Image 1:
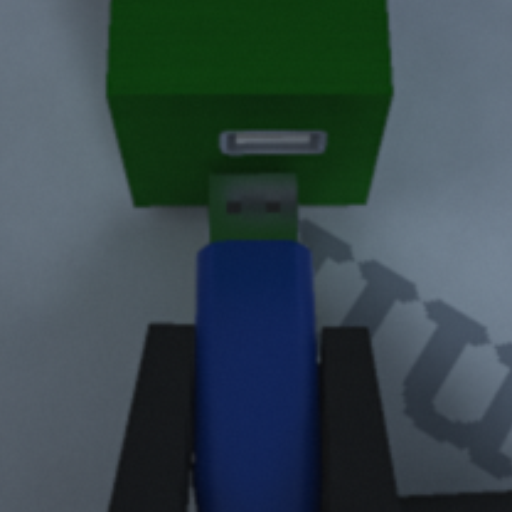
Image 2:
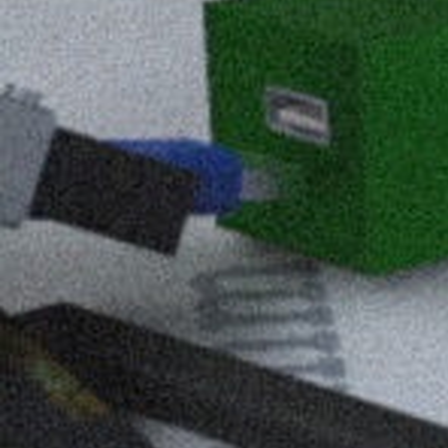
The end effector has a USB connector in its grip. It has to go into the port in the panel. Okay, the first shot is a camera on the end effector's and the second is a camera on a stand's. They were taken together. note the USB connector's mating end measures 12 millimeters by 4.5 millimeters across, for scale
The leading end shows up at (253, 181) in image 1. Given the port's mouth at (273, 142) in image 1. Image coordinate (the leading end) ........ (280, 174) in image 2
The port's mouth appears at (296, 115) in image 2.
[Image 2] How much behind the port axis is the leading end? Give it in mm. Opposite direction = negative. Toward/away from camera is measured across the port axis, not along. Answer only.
5
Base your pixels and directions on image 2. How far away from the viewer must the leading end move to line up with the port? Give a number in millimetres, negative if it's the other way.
-5
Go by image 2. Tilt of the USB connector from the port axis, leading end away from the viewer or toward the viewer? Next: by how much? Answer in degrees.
Away, 3°
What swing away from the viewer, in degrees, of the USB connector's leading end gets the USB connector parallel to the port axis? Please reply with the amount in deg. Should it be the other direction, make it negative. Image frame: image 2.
-3
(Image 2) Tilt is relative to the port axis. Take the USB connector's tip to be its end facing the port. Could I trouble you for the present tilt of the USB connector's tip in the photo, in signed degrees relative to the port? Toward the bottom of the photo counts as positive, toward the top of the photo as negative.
+9°
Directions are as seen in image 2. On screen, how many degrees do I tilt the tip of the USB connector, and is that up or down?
9°, up
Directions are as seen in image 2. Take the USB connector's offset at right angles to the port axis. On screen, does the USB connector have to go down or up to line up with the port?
Up
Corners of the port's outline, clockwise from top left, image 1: (224, 133), (322, 133), (319, 151), (225, 151)
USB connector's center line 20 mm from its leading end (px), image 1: (255, 311)
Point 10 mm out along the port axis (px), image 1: (274, 213)
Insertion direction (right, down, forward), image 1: [-0.02, -0.92, 0.38]
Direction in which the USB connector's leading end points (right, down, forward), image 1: [-0.03, -0.85, 0.53]
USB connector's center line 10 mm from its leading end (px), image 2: (221, 176)
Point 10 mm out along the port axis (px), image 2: (237, 127)
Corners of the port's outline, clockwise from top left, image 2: (267, 89), (324, 106), (326, 141), (269, 123)
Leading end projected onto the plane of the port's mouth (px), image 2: (288, 172)
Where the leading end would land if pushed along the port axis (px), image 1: (252, 172)
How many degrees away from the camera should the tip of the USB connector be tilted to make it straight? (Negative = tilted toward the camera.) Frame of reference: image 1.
-10°
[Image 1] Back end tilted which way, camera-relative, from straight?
Toward the camera.
